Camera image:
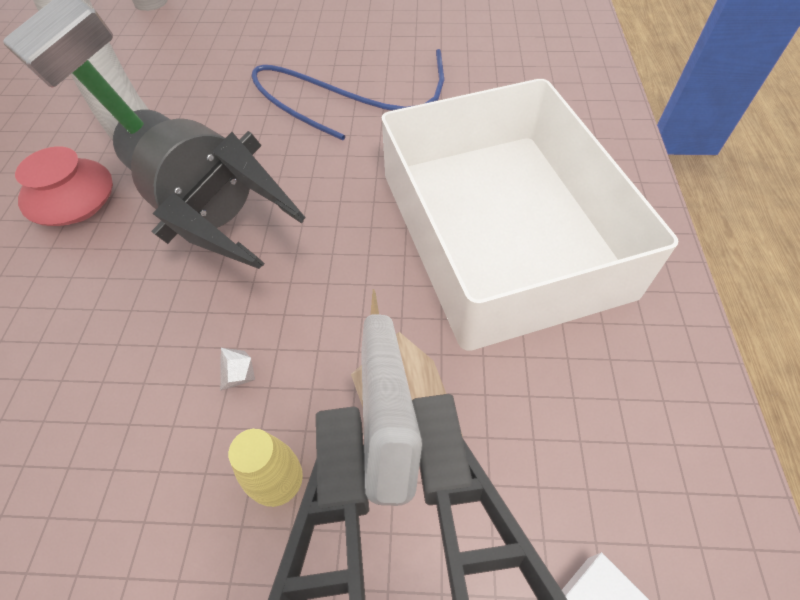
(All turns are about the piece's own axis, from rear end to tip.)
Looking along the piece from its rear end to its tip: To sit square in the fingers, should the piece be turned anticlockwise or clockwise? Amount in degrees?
12° anticlockwise
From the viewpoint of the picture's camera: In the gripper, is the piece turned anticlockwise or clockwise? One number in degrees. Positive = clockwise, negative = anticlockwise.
12
